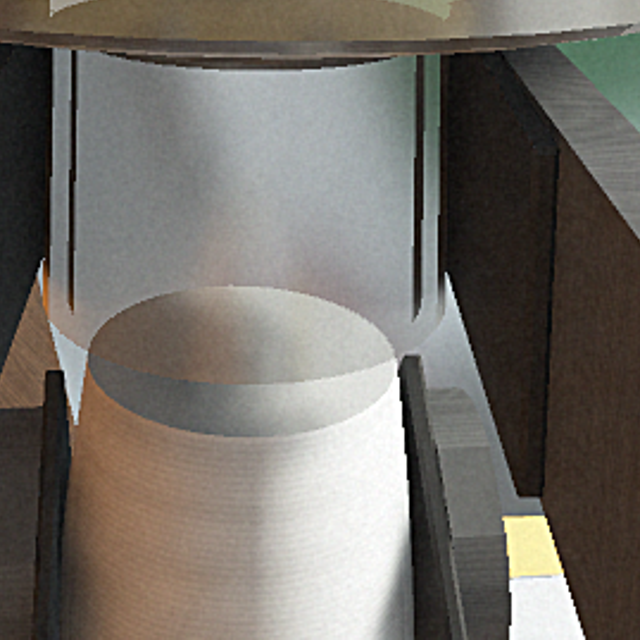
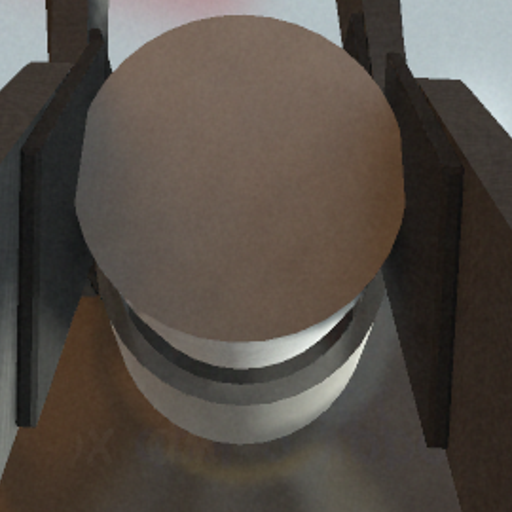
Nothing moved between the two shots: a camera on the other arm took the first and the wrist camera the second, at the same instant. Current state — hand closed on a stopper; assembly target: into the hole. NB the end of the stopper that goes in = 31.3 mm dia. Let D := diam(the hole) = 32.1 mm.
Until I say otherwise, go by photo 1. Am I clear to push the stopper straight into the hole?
No. Shift the stopper 1.6 mm closer to the camera. Then slide it straight in.
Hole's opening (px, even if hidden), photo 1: (244, 287)
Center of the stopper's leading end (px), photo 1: (242, 352)
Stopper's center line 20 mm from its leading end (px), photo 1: (235, 567)
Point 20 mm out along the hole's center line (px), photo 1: (241, 508)
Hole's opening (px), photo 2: (241, 241)
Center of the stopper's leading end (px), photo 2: (241, 236)
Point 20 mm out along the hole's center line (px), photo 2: (242, 179)
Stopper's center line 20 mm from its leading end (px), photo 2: (239, 173)
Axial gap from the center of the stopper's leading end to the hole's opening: 6.6 mm
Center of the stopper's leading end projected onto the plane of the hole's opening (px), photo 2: (241, 254)
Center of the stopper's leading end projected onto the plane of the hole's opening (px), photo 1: (243, 280)

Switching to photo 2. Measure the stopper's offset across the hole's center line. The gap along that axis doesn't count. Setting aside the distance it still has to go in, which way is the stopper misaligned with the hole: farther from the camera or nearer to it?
Nearer
